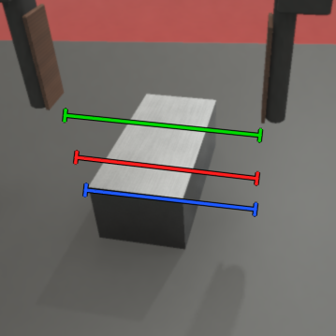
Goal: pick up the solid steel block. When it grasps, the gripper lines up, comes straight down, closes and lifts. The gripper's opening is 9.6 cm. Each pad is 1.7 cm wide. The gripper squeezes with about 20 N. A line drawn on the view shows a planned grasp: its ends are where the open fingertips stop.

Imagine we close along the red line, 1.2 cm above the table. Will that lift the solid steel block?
Yes
